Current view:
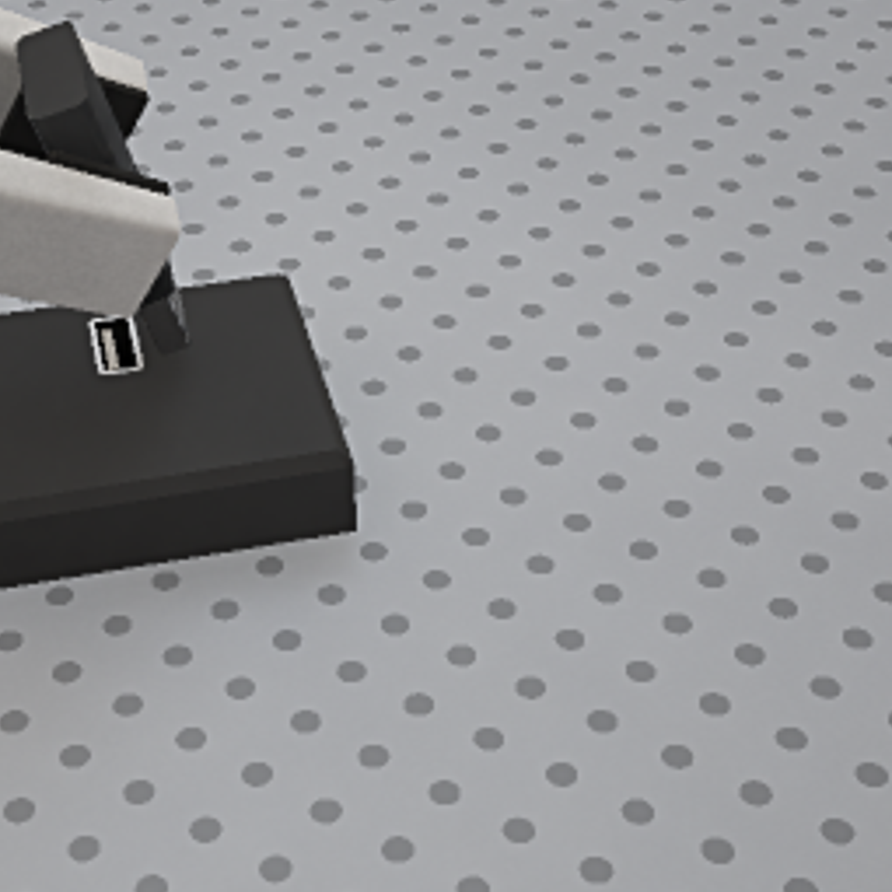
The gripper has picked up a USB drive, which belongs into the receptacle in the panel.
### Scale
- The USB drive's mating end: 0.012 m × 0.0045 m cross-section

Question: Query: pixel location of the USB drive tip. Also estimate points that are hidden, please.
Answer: (169, 322)
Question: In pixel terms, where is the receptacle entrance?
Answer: (115, 344)
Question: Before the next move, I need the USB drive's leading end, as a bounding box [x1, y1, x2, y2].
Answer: [148, 287, 191, 357]
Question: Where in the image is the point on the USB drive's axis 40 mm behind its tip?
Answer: (70, 111)
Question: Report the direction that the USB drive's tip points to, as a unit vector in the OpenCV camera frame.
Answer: [0.25, 0.54, 0.80]
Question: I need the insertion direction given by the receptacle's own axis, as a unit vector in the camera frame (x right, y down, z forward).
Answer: [0.04, 0.73, 0.68]
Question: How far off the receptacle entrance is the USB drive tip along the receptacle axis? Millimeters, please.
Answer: 3.5 mm
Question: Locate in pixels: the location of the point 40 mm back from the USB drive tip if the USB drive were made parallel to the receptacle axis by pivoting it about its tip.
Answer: (142, 61)
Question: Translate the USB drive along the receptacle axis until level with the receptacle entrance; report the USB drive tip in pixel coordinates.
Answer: (172, 342)
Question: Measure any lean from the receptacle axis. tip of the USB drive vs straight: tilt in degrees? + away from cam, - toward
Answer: +11.0°
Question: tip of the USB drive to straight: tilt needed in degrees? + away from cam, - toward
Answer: -11.0°
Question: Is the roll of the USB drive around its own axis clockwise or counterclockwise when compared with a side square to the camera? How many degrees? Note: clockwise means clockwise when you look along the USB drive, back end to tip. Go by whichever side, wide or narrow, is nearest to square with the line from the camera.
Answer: clockwise, 9.3 degrees
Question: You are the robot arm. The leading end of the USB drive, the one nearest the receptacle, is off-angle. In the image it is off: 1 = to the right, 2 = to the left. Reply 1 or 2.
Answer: 1
